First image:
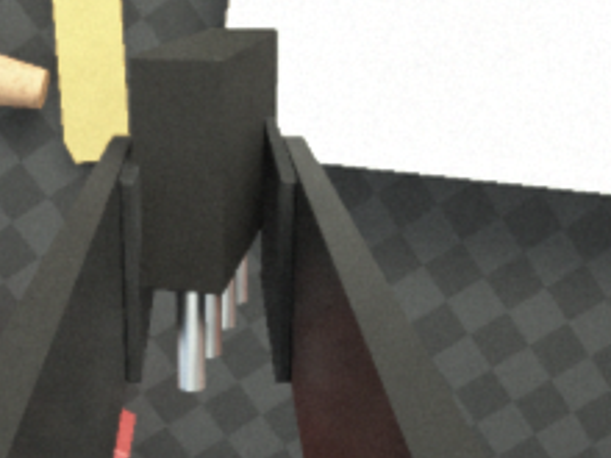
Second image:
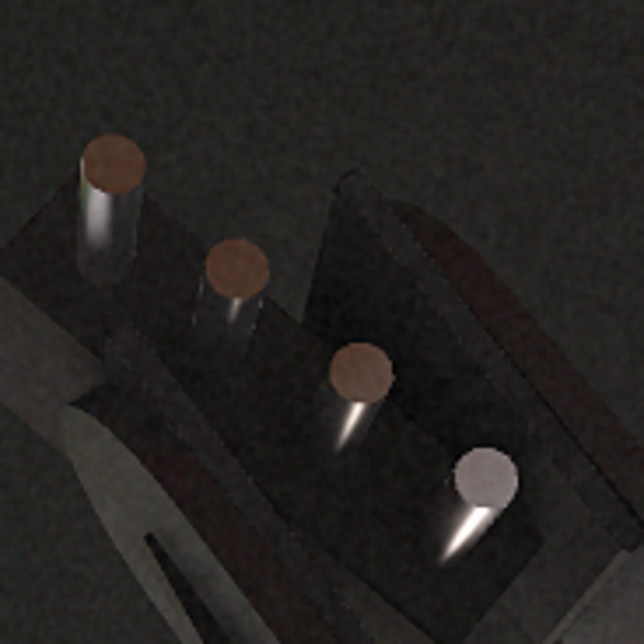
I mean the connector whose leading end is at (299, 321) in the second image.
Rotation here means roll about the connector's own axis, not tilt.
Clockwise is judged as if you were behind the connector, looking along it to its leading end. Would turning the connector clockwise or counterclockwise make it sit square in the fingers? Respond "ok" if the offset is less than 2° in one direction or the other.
counterclockwise
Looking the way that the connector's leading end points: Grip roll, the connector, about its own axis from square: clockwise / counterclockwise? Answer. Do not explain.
clockwise
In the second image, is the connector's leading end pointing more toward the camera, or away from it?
toward
